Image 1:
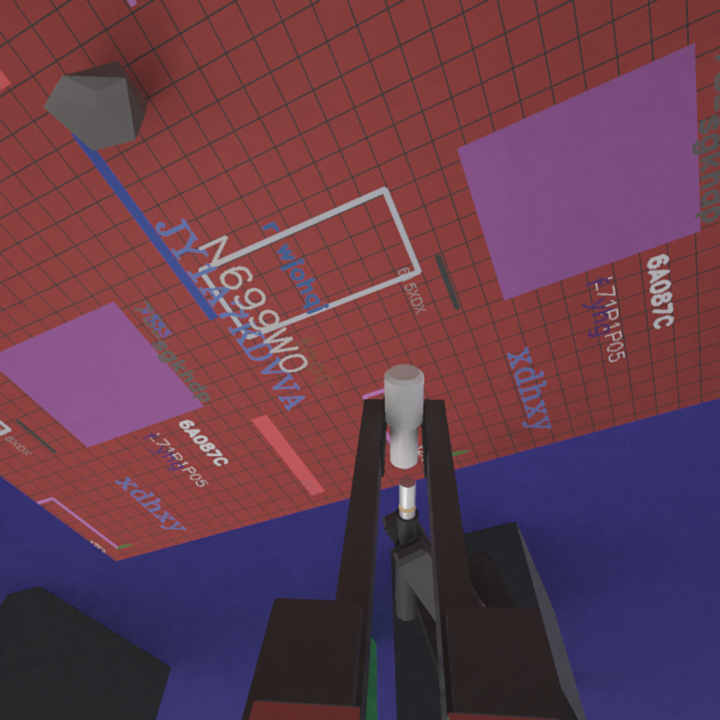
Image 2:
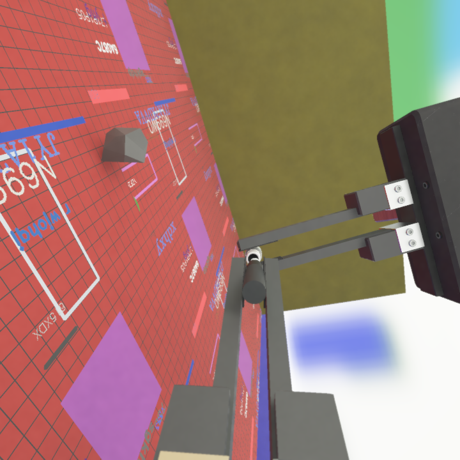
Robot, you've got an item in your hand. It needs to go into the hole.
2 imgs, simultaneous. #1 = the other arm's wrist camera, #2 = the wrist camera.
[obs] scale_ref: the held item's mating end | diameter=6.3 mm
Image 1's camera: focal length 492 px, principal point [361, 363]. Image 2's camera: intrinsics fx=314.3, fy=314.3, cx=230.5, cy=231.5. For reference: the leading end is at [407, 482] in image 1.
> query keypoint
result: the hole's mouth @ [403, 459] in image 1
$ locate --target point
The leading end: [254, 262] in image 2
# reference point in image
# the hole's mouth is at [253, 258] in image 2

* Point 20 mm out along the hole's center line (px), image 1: [403, 499]
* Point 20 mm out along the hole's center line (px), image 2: [252, 263]
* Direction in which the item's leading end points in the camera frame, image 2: [0.08, -0.06, 1.00]
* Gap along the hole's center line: 10.0 mm
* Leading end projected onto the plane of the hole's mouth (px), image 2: [254, 260]
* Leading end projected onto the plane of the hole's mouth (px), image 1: [407, 461]
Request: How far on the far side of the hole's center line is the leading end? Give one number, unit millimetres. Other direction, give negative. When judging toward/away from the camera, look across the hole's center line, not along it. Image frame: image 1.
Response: -0.8
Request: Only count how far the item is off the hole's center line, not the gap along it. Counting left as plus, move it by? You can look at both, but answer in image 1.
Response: 1.3 mm
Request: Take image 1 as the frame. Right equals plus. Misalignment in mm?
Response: 1.3 mm
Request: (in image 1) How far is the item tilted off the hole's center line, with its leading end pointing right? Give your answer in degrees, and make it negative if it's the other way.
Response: 0
